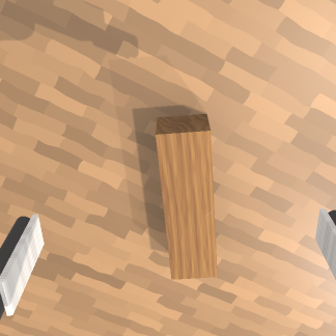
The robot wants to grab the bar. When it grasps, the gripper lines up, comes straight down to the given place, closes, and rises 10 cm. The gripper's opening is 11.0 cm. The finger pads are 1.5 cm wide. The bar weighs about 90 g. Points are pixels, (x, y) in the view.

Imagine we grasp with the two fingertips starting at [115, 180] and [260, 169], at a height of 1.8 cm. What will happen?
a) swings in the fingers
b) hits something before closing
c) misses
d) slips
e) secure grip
e
